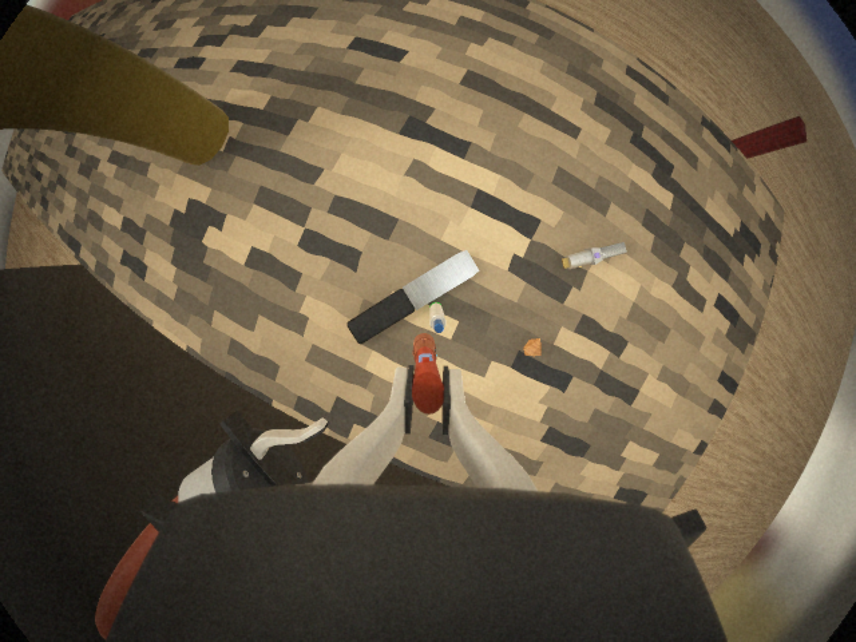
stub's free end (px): [438, 328]
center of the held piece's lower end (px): [424, 343]
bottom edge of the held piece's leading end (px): [424, 353]
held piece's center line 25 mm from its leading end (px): [425, 359]
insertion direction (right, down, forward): [0.01, -0.15, 0.99]
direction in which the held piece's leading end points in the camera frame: [-0.03, -0.19, 0.98]

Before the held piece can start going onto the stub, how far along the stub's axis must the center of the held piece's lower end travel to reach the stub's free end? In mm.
Hard to tell from nearly end-on: probably 12 to 30 mm. A side view would settle it.
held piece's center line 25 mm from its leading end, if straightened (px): [422, 356]
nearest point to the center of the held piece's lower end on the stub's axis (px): [440, 336]
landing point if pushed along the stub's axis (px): [424, 334]

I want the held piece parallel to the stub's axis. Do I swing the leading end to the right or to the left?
right

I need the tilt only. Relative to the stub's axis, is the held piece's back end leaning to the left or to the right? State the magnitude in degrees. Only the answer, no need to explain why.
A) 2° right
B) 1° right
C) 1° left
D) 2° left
A

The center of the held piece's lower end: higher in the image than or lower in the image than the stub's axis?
lower

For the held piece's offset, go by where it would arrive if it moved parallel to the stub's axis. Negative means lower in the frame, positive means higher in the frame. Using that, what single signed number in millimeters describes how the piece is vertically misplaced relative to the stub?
-3.2 mm
